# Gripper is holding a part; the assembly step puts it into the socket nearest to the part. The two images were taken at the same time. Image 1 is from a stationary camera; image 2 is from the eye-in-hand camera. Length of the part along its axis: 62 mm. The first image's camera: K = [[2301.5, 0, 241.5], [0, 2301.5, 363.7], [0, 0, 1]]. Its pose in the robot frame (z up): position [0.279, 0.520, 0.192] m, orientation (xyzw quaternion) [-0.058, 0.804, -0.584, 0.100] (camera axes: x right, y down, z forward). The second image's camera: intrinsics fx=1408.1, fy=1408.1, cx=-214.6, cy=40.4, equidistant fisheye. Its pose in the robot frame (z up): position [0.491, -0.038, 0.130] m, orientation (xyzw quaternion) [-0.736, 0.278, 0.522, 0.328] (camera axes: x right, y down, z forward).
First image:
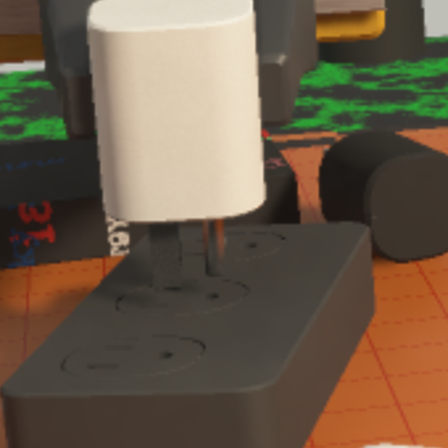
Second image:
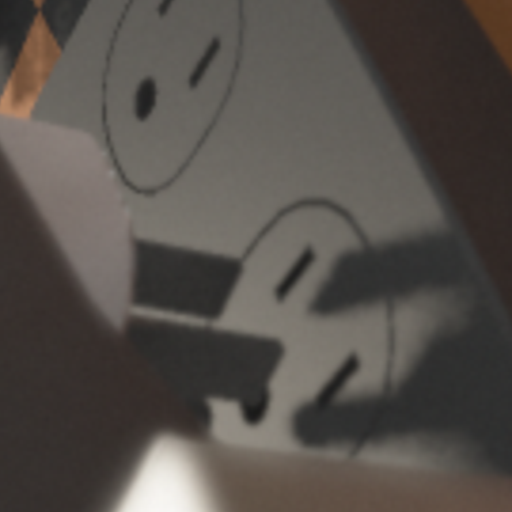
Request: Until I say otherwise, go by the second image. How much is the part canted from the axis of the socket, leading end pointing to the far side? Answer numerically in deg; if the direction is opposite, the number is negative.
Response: -6.5

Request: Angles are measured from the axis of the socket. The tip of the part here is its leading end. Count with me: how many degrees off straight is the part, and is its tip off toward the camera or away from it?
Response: 6.5 degrees, toward the camera.

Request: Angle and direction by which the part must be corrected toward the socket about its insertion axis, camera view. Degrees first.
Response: 13.1° clockwise

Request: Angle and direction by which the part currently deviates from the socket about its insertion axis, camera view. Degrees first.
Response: 13.1° counterclockwise
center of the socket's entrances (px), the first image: (181, 297)
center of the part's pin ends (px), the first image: (190, 275)
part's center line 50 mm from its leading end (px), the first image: (174, 62)
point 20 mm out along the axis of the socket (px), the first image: (172, 211)
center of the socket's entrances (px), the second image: (286, 361)
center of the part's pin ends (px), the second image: (229, 374)
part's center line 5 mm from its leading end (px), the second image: (181, 366)
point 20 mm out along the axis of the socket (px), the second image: (101, 340)
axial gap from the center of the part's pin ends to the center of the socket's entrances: 5.0 mm
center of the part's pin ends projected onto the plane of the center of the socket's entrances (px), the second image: (272, 378)
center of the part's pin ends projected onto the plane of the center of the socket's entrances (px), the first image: (192, 297)
